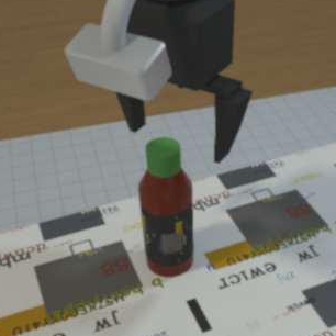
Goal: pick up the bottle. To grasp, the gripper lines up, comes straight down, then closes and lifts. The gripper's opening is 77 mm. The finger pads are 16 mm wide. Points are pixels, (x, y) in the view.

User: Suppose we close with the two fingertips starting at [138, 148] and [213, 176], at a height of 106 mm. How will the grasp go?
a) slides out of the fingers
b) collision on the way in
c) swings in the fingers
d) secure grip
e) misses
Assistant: a
